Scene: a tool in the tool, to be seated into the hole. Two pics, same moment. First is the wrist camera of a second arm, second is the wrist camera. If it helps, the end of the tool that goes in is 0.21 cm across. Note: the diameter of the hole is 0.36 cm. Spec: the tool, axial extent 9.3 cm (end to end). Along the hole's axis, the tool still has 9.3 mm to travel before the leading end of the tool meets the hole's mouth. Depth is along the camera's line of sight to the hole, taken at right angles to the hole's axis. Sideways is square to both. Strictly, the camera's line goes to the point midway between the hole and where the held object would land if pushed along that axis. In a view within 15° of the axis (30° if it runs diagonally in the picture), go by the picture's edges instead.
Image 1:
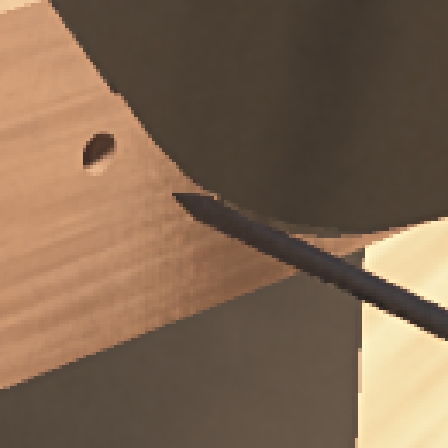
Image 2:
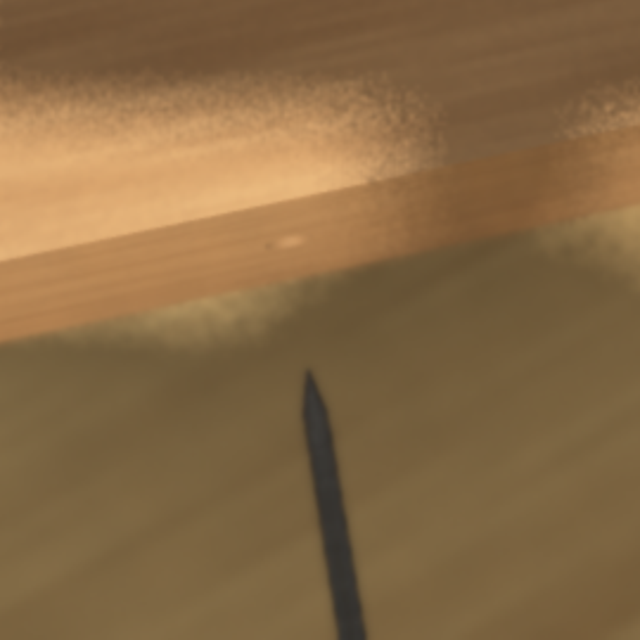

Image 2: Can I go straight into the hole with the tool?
Yes. It's lined up and straight, so slide it straight in.
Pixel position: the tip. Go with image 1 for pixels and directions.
[173, 194]
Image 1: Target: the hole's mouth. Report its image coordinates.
[99, 153]
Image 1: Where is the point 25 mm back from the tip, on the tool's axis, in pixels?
[396, 300]
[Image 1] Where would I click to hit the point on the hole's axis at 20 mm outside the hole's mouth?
[273, 231]
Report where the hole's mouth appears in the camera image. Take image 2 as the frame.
[288, 242]
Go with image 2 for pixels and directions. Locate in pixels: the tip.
[307, 368]
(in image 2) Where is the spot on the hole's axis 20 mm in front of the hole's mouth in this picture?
[344, 520]
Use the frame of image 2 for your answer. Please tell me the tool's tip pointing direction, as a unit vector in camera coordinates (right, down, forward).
[-0.17, -0.92, 0.35]
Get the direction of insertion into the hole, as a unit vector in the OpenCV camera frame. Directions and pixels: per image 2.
[-0.20, -0.92, 0.35]
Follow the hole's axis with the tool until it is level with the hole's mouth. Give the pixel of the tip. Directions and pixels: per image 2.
[283, 244]
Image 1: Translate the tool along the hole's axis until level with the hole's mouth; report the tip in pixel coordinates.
[94, 158]
